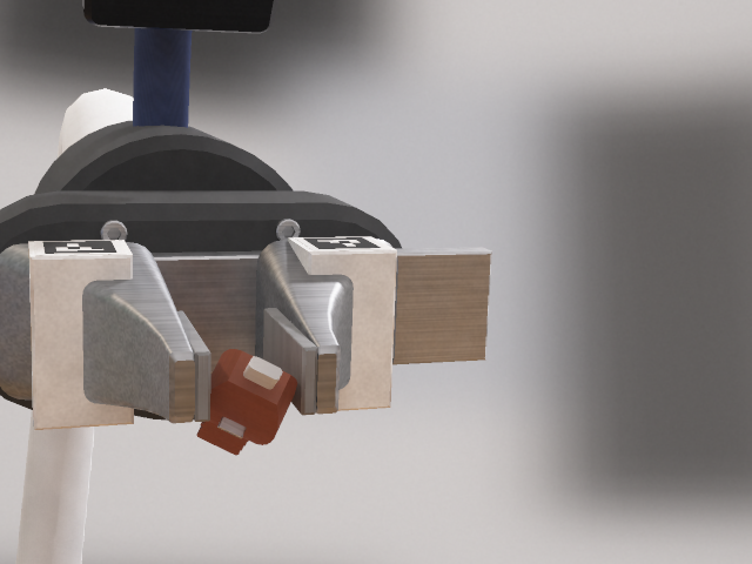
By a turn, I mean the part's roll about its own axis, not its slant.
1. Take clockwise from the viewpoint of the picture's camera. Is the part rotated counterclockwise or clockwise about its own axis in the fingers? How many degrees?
30° clockwise
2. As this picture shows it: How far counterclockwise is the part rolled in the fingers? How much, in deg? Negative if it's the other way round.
-30
